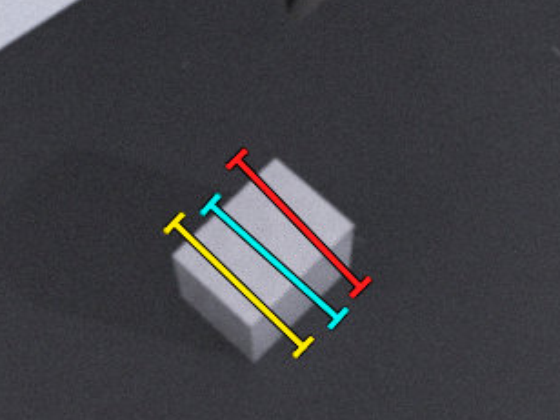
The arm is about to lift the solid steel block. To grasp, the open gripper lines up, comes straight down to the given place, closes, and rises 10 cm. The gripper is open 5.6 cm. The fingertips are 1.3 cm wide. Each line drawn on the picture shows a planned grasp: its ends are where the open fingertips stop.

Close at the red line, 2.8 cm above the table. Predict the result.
It's held firmly, and lifts cleanly.
